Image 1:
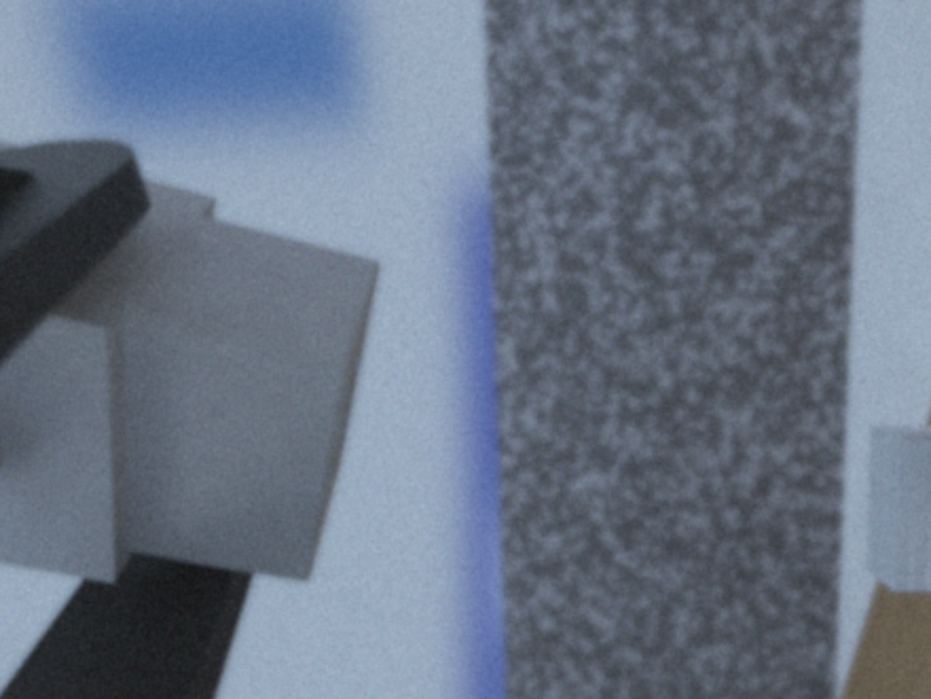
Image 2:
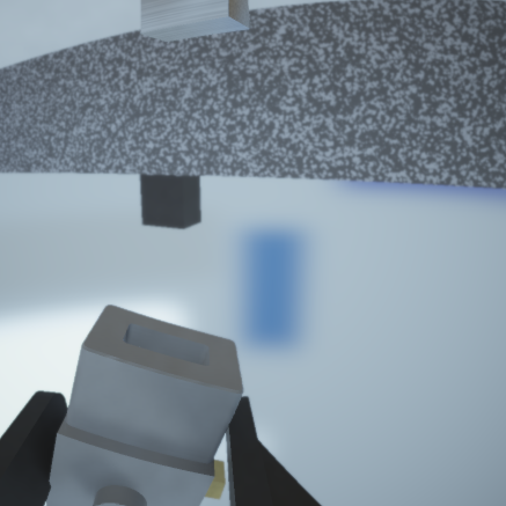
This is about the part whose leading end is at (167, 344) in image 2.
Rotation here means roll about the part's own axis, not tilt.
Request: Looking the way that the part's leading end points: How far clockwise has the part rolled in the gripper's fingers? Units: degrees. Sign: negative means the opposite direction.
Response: 0
